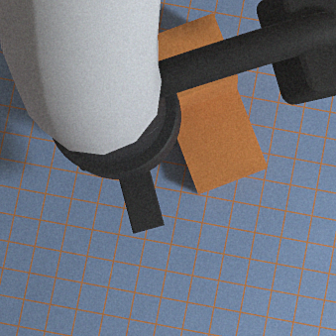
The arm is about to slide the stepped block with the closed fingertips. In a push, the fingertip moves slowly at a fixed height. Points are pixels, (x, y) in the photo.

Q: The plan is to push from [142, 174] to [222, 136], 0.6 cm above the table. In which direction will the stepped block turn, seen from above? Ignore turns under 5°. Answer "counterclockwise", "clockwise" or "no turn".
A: counterclockwise

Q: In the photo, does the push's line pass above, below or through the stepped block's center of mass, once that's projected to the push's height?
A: Below it

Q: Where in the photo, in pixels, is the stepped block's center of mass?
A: [198, 90]
